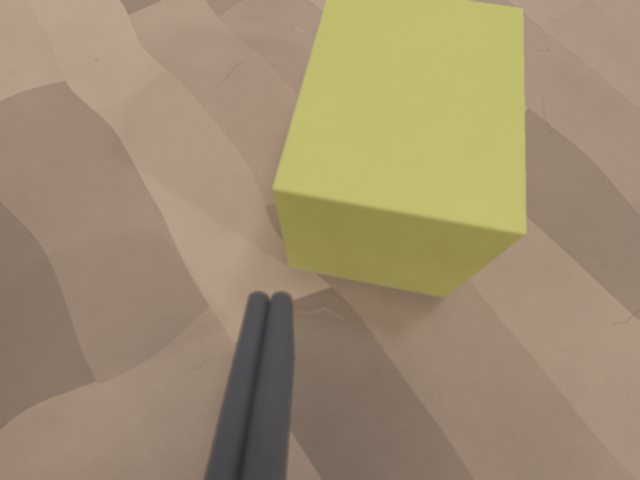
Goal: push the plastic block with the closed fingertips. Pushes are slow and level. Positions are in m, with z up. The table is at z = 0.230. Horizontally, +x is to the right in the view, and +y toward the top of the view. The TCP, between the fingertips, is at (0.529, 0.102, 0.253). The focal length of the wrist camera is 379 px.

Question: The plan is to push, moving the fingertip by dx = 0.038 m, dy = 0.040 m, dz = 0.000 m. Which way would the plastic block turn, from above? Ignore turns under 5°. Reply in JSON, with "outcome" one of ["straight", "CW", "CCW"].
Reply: {"outcome": "CCW"}
